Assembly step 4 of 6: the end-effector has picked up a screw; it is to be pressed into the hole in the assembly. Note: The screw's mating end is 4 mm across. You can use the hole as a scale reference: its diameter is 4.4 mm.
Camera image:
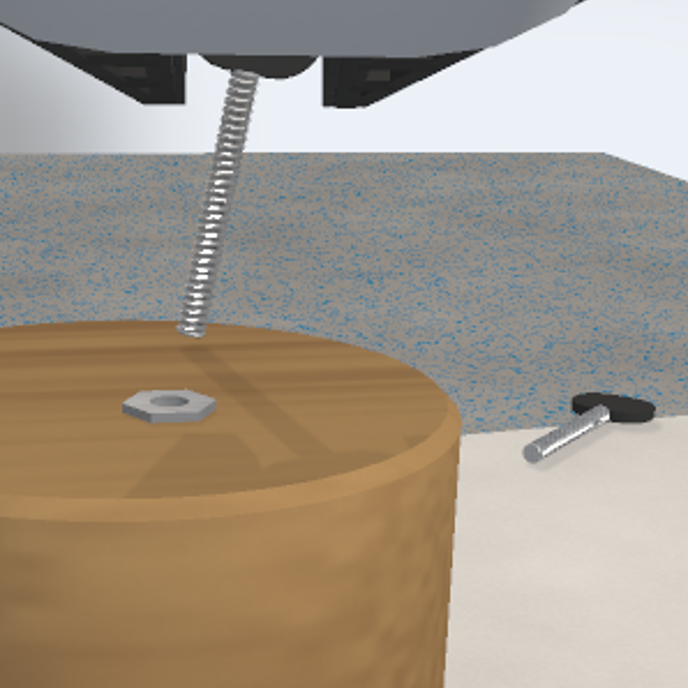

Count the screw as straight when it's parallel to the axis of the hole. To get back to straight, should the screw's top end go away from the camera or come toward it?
Away

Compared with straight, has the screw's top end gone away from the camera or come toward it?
Toward

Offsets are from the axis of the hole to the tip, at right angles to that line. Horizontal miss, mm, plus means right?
3 mm

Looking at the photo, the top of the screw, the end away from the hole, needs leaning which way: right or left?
left

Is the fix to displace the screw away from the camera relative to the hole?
No

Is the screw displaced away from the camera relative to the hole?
Yes

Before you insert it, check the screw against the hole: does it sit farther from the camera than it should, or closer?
Farther
